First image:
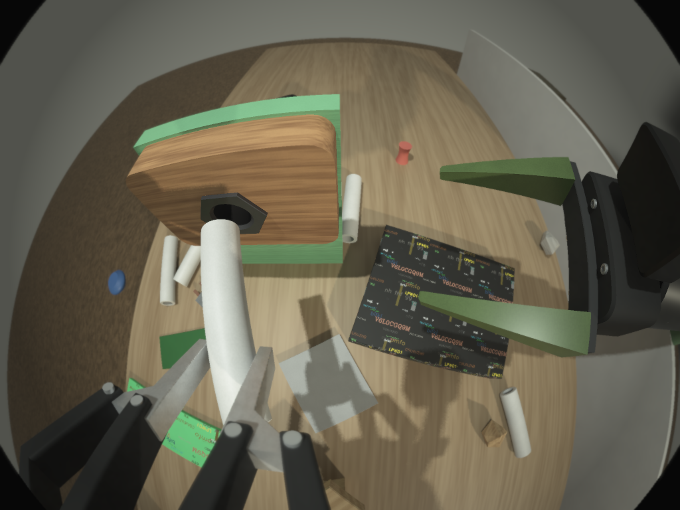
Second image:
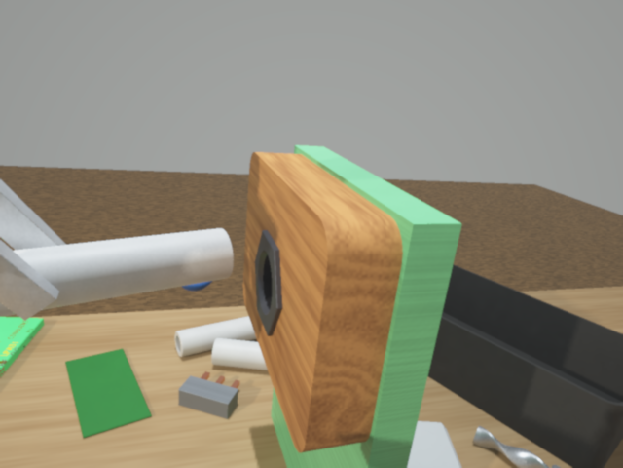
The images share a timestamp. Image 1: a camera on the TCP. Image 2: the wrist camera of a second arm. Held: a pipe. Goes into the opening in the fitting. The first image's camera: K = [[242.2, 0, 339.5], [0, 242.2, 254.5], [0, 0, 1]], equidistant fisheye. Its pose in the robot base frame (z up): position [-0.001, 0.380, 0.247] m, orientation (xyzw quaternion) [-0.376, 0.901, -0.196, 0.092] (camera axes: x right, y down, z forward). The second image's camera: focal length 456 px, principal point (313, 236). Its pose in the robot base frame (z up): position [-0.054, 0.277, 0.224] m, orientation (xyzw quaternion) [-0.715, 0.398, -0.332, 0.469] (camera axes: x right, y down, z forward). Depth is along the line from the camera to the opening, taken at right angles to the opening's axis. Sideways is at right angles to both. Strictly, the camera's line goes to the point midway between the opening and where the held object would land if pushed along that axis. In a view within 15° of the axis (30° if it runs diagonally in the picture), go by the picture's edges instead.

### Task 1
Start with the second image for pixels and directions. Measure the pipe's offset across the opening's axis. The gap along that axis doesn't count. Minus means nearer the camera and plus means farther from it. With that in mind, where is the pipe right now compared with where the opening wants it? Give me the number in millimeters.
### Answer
-11.9 mm
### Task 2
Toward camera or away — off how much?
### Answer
11.9 mm toward the camera.
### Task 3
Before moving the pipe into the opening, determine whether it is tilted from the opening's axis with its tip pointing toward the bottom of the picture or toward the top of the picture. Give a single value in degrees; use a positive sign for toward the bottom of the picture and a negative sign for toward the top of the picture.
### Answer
-7
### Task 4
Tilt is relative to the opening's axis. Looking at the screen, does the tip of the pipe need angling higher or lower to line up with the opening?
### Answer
Lower
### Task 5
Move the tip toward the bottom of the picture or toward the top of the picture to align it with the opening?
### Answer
down
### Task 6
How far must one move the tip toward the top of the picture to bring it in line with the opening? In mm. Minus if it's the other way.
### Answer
-12.9
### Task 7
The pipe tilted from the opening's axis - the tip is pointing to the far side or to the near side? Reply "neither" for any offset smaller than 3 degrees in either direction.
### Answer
far side
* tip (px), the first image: (220, 231)
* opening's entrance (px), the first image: (231, 217)
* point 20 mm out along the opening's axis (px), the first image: (224, 247)
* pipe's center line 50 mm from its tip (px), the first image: (228, 329)
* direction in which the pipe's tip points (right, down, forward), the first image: [-0.27, -0.87, 0.41]
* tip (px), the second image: (223, 253)
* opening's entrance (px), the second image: (264, 282)
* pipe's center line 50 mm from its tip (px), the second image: (87, 272)
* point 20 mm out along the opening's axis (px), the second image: (218, 284)
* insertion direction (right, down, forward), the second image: [0.95, -0.01, 0.32]
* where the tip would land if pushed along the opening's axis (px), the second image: (269, 252)
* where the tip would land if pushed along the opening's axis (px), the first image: (228, 200)
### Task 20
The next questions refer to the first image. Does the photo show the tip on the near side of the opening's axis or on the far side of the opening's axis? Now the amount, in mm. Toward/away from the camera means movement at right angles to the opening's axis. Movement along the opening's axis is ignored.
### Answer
near side, 17.0 mm
